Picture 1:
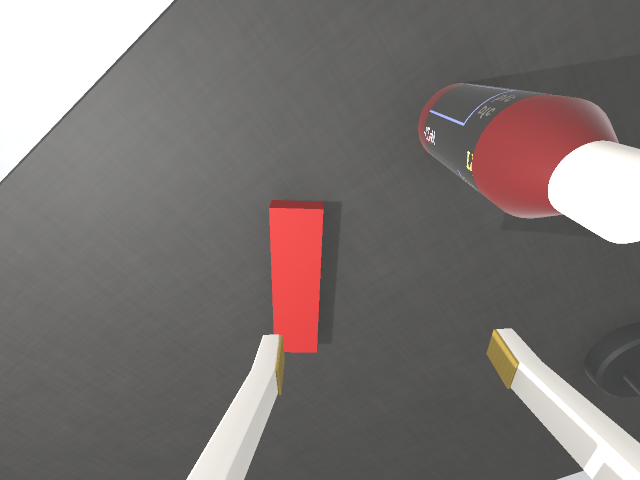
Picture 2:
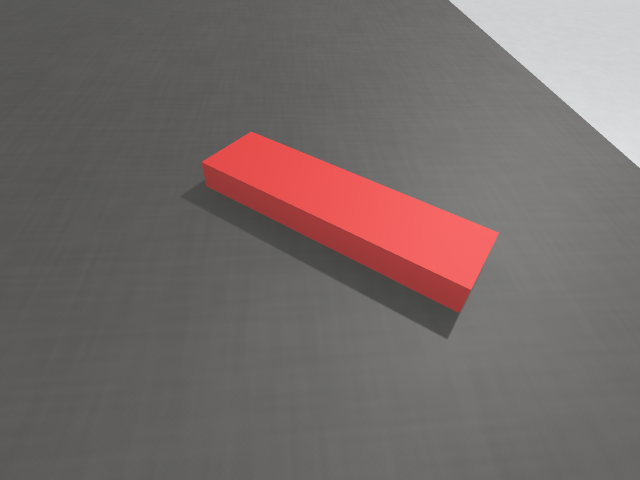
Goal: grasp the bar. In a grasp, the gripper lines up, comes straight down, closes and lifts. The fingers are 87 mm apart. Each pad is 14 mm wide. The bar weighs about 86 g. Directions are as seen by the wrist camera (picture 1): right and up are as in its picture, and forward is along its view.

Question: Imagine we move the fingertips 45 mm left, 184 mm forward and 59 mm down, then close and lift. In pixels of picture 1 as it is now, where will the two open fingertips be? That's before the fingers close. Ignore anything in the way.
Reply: (258, 346) and (347, 343)

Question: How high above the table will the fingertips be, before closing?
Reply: 8 mm

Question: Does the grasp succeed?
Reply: Yes

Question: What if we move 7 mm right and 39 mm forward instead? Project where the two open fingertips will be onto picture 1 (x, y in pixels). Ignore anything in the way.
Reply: (304, 323) and (465, 319)

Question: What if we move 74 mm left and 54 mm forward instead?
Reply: (167, 316) and (316, 313)

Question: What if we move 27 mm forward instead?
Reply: (289, 329) and (462, 325)

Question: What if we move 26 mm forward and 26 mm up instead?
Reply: (289, 278) and (462, 274)

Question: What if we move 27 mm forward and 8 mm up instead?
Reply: (289, 313) and (462, 309)

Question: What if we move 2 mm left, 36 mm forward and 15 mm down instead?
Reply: (287, 352) and (450, 348)

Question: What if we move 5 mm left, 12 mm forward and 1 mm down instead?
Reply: (275, 341) and (465, 336)

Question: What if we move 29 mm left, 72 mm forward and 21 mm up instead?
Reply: (250, 277) and (386, 273)
